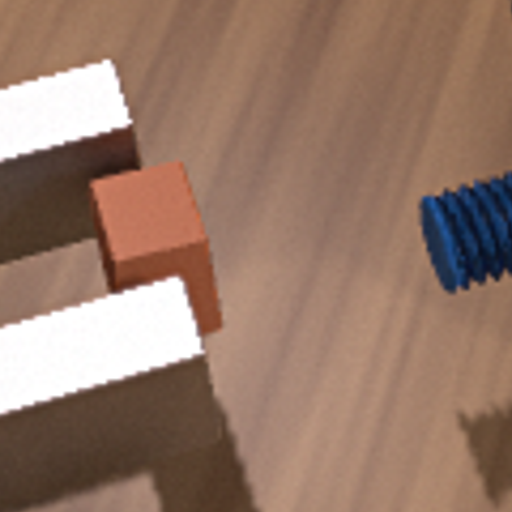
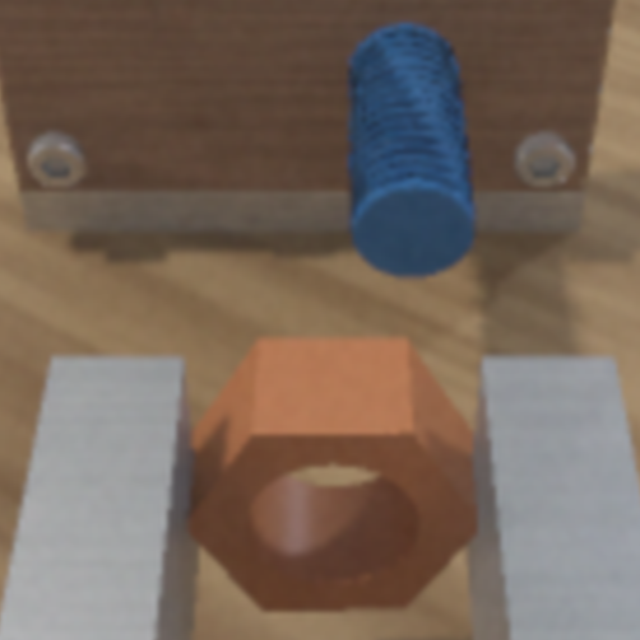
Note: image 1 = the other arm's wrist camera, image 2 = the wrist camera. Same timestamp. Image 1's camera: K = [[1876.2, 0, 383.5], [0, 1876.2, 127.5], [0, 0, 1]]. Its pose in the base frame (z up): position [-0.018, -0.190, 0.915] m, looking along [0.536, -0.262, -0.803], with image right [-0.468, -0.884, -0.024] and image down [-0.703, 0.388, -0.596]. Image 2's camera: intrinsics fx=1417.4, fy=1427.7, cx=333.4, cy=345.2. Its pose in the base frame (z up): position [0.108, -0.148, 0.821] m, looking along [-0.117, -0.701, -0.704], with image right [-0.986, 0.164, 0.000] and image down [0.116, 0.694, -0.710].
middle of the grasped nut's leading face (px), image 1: (198, 248)
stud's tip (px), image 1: (434, 245)
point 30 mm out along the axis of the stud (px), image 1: (179, 321)
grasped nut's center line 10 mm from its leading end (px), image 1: (111, 269)
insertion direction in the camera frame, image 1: [0.95, -0.27, 0.17]
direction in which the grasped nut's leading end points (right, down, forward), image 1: [0.95, -0.23, 0.22]
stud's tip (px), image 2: (413, 234)
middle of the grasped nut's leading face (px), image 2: (332, 429)
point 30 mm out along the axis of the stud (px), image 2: (429, 486)
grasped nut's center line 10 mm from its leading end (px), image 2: (332, 525)
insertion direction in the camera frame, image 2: [0.00, -0.70, 0.71]
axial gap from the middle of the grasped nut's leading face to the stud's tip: 26 mm
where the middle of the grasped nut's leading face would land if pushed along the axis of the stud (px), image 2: (333, 219)
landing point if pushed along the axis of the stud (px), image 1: (413, 186)

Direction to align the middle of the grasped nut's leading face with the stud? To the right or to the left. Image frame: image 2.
right

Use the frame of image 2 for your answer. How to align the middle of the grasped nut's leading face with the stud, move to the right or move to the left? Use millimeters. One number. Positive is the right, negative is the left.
7

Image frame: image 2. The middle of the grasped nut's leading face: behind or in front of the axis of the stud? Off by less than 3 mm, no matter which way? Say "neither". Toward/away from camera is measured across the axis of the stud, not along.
neither
